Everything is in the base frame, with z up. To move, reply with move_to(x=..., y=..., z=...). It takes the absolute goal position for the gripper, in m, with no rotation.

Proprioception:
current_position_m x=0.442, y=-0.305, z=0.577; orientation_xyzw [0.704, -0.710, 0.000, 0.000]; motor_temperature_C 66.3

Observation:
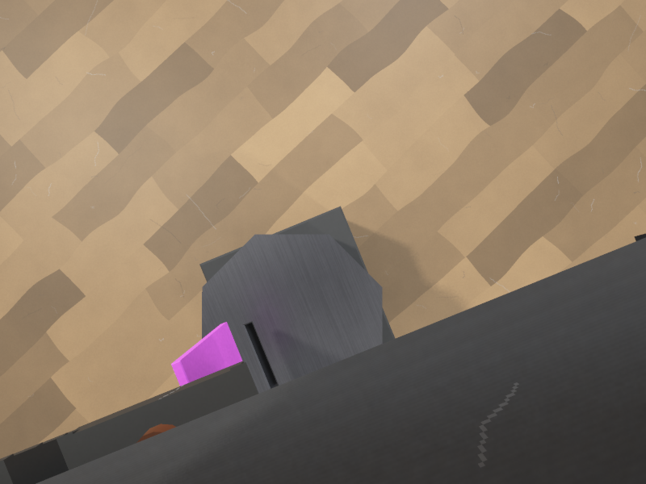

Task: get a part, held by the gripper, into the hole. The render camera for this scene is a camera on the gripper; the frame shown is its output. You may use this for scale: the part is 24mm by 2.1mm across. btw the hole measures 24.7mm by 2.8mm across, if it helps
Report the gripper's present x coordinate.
0.442
